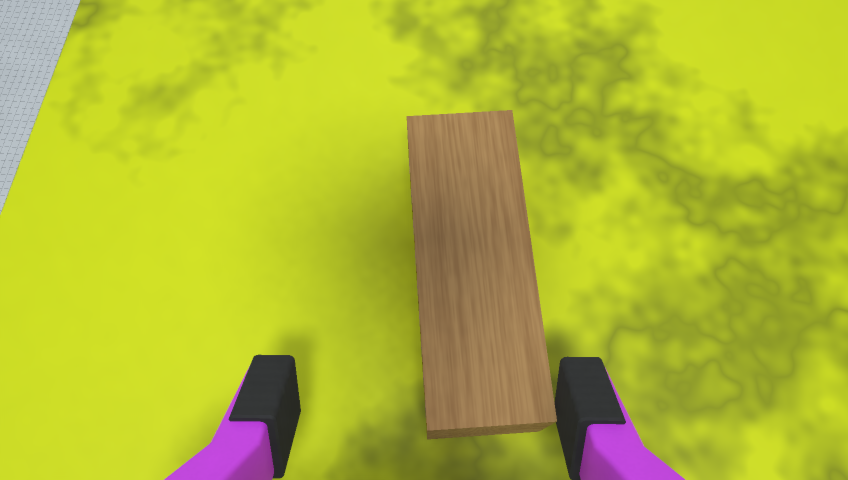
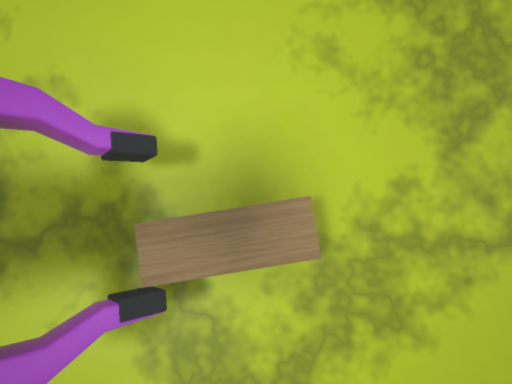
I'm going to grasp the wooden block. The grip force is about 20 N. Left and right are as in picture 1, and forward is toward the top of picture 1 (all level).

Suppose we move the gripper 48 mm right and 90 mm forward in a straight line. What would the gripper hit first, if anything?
The wooden block
